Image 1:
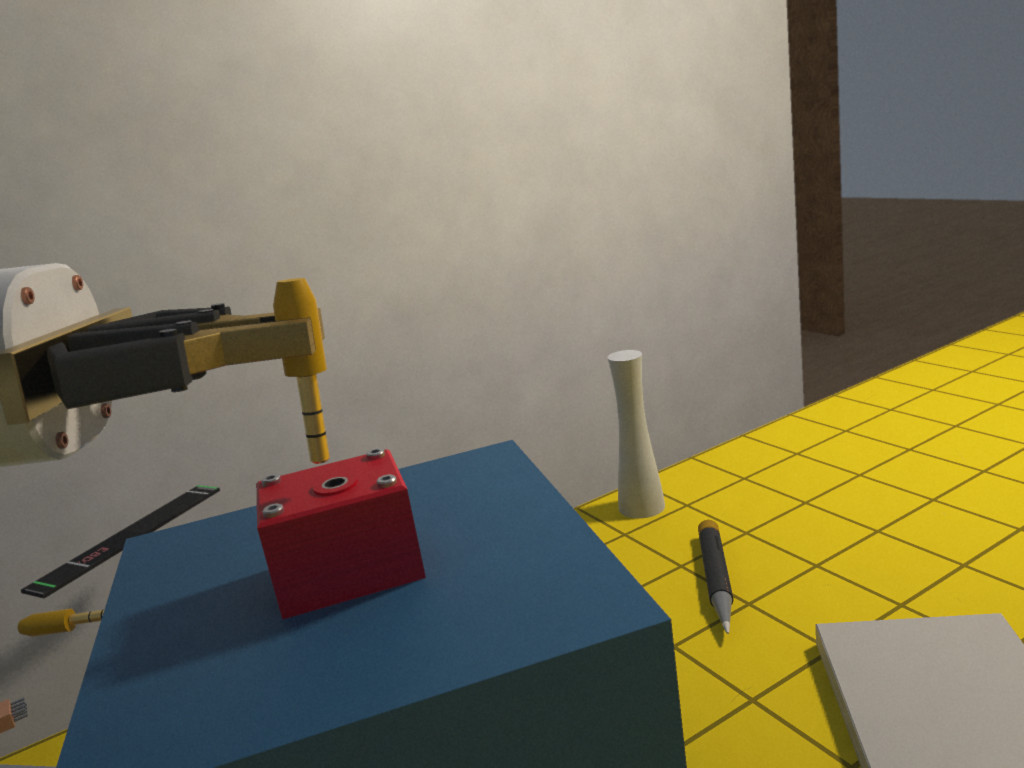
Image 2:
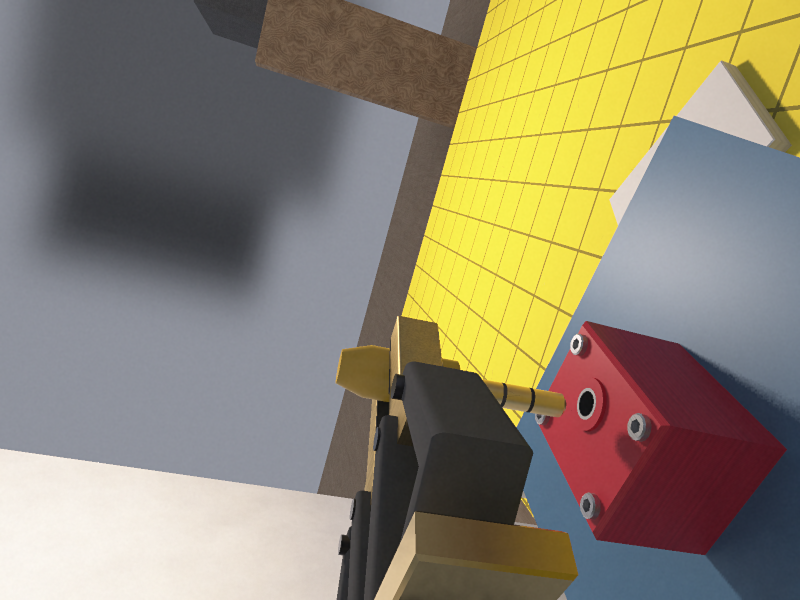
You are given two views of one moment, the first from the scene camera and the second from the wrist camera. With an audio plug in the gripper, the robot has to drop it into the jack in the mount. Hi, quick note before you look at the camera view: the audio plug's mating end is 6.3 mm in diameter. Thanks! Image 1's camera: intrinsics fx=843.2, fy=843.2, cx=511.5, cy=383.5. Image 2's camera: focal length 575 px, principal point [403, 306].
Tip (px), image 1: [320, 461]
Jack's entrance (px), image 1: [334, 482]
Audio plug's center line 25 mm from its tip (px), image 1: [308, 387]
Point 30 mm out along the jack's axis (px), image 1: [314, 397]
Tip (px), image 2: [562, 406]
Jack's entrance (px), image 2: [586, 403]
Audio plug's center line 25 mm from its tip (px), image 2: [471, 389]
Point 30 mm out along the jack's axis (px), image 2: [484, 382]
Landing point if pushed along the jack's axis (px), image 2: [589, 411]
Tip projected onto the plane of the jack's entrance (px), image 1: [326, 484]
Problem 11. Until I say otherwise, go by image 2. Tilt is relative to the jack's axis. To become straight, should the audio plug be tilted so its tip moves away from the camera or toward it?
It should be tilted so its tip moves away from the camera.
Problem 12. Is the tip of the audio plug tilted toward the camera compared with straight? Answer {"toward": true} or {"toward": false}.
{"toward": true}
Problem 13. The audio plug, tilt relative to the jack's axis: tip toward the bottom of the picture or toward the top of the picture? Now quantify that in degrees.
Up, 1.3°
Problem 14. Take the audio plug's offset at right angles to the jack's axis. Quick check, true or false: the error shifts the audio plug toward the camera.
True
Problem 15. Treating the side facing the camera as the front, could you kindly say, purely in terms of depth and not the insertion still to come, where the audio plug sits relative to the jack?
In front of it
